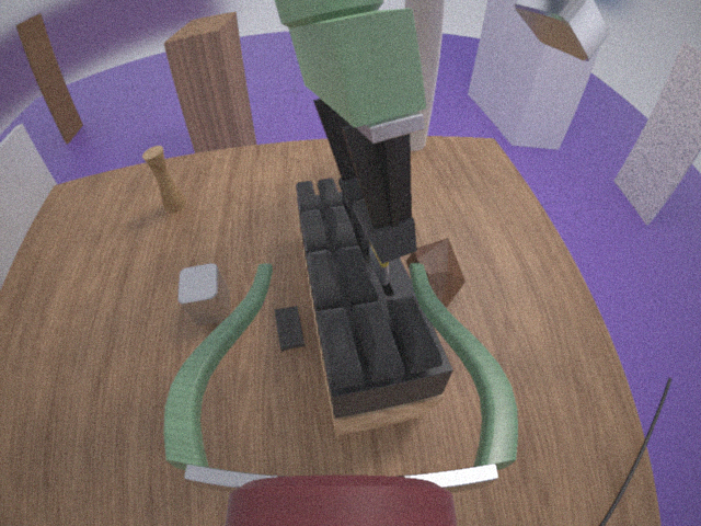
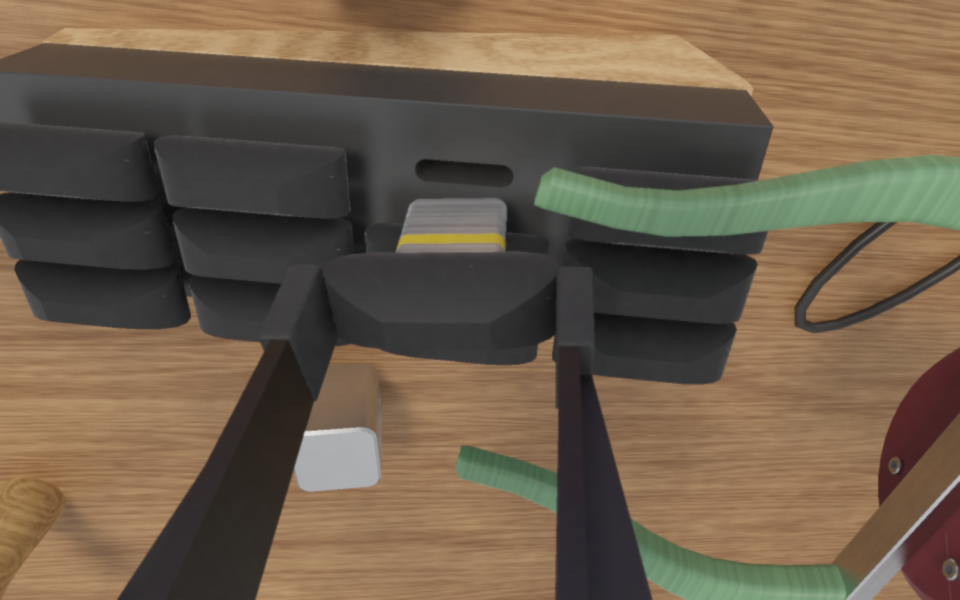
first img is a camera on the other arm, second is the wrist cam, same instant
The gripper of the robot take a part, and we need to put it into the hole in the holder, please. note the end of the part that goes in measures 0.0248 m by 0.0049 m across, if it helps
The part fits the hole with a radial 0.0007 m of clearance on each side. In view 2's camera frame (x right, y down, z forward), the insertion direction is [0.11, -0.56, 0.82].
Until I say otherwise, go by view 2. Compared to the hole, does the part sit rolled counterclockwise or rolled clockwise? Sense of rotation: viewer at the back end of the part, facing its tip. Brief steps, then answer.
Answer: Across its tip, its midline runs from (412, 207) to (503, 206)
Matched to the hole, that would run from (412, 204) to (503, 209)
So it's rolled about 4° counterclockwise
Final answer: Counterclockwise

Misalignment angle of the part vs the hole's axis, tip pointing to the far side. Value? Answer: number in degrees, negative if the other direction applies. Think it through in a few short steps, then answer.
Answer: Tip at (457, 206)
50 mm back along its center line: (436, 335)
If it were straight, that would be at (422, 322)
The difference has a component of 9.4 px to the far side
At about 4.09 px/mm, that's 9.4 / 4.09 = 2.3 mm
Its back end leans asin(2.3 / 50) = 3° that way, so its tip points to the near side
Final answer: -3

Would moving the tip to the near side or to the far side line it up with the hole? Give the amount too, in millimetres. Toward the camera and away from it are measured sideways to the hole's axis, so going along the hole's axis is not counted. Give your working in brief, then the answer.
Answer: View 2: tip at (457, 206), hole at (463, 173)
View 1: tip at (378, 272), hole at (385, 282)
Let g be the gap along the axis, d the offset away from view 2's camera, and s the offset to the right in view 2
s ≈ 1.1 mm
In view 2 it looks 8.4 mm out along the axis: 0.41 g + 0.91 d - 0.01 s = 8.4
In view 1 it looks 6.3 mm out along the axis: 0.72 g - 0.05 d - 0.69 s = 6.3
Solving: g = 10.1 mm, d = 4.7 mm
Final answer: Near side, 4.7 mm
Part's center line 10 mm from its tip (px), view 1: (378, 261)
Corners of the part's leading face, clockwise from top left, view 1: (369, 261), (376, 259), (388, 284), (381, 286)
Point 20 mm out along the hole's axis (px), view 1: (386, 259)
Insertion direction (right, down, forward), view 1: [0.04, 0.75, 0.66]
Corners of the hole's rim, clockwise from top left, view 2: (415, 158), (513, 165), (512, 188), (415, 180)
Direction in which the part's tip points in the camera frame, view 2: [0.06, -0.61, 0.79]
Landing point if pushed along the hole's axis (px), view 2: (463, 189)
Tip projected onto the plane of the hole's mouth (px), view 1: (378, 283)
